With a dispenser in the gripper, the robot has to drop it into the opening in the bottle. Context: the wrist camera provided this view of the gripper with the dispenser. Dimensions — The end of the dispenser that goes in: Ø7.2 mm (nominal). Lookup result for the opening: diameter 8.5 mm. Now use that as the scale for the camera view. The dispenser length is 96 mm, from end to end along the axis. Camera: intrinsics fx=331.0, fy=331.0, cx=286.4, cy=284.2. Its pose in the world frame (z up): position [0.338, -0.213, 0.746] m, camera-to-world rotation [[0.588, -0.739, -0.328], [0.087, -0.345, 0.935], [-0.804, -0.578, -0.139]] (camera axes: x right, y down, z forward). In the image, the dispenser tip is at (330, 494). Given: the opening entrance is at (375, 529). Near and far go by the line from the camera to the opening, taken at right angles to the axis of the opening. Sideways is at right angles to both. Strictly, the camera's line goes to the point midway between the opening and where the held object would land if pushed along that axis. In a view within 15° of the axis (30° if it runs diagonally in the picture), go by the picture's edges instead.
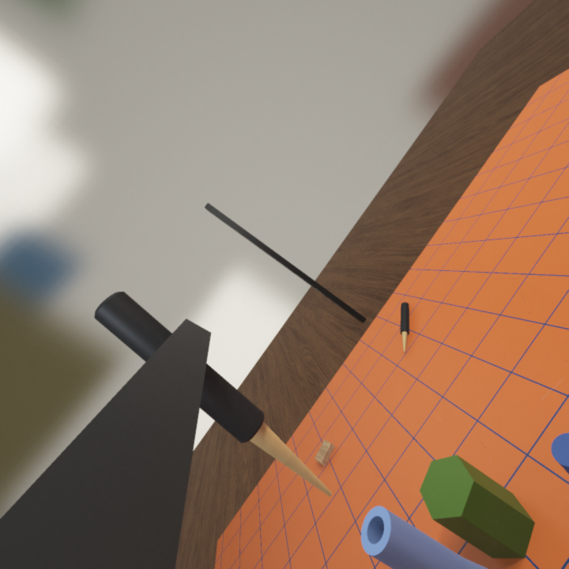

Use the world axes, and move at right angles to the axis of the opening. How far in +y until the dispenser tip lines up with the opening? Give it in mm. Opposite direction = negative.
+0.8
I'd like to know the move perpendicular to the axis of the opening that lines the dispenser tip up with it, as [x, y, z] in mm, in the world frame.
[-3.5, 0.8, 0.0]
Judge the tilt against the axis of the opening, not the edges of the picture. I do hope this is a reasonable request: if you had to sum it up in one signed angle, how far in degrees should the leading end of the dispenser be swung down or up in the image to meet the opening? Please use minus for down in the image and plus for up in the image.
+8°
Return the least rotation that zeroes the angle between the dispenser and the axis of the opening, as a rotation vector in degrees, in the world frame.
[6, -5, 0]
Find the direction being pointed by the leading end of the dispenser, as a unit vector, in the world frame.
[-0.08, -0.10, -0.99]
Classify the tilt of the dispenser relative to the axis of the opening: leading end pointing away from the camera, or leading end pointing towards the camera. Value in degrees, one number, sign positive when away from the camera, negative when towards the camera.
-1
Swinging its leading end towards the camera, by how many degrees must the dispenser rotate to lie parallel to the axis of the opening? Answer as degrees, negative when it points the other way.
-1
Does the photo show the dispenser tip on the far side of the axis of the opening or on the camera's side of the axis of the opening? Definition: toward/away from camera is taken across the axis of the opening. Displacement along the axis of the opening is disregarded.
camera's side
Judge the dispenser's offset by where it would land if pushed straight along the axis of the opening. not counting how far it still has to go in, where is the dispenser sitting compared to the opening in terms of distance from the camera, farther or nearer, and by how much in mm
nearer, 3.0 mm
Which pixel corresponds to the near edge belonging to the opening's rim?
(382, 534)
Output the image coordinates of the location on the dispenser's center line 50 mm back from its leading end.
(217, 397)
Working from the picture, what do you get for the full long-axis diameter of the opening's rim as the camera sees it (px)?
28 px
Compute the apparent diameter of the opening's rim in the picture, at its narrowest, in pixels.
16 px
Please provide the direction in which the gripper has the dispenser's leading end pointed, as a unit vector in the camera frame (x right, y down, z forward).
[0.74, 0.67, 0.07]
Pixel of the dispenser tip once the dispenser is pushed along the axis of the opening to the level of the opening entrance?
(382, 527)
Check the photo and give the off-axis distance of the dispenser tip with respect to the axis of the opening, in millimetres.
3.6 mm
